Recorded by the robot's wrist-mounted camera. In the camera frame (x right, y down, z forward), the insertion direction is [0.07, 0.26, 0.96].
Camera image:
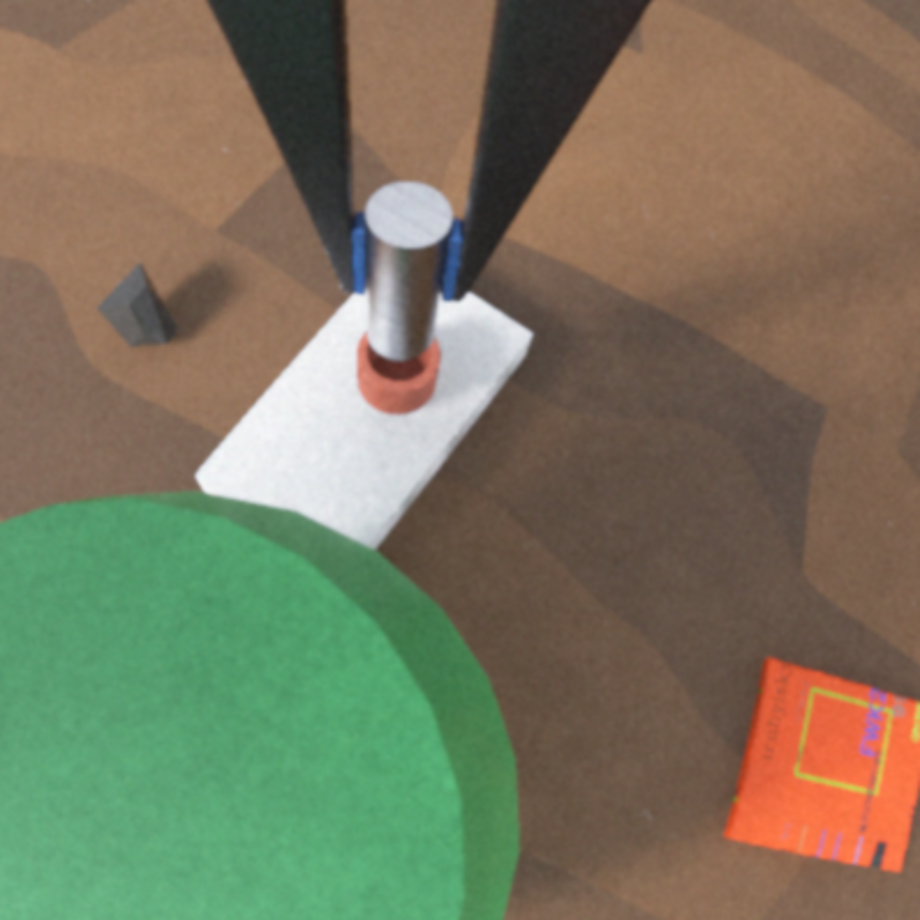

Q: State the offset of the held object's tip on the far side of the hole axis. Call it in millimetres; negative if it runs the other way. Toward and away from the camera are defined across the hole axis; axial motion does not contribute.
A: -4.2
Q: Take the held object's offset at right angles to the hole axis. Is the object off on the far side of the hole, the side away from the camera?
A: No
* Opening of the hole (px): [398, 352]
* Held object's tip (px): [401, 330]
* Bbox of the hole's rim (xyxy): [366, 325, 430, 381]
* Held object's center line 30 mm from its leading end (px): [407, 242]
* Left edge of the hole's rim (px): [366, 350]
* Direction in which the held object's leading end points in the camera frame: [0.07, 0.26, 0.96]
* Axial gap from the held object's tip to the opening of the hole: 17.4 mm
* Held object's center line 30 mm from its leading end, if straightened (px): [407, 242]
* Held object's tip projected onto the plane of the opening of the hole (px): [398, 369]
